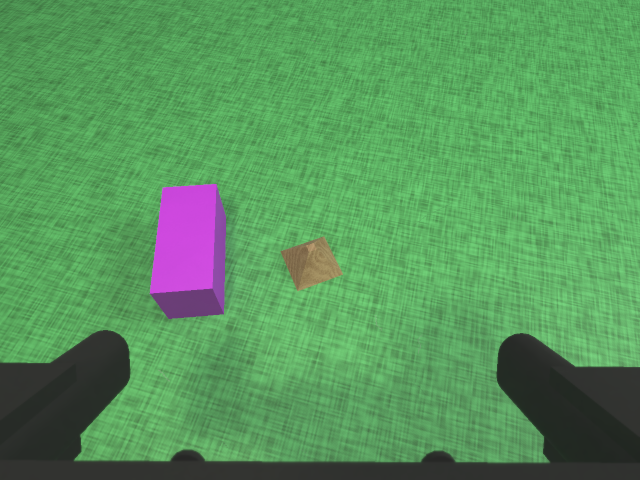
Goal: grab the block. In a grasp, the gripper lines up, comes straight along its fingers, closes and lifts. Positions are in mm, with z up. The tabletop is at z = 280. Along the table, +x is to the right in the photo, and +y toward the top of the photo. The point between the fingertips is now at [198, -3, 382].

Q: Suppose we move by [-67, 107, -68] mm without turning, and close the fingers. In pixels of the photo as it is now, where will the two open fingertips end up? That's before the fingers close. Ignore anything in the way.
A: [97, 205] and [290, 207]

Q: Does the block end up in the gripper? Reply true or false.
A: true

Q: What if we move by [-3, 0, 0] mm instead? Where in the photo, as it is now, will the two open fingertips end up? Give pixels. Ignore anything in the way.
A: [122, 360] and [485, 362]

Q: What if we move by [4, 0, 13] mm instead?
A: [129, 345] and [527, 348]

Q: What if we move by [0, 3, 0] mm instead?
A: [133, 350] and [493, 353]

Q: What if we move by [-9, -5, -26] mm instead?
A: [128, 396] and [443, 398]

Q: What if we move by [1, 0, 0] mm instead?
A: [133, 360] and [497, 362]

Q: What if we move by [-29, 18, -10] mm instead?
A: [66, 315] and [386, 318]
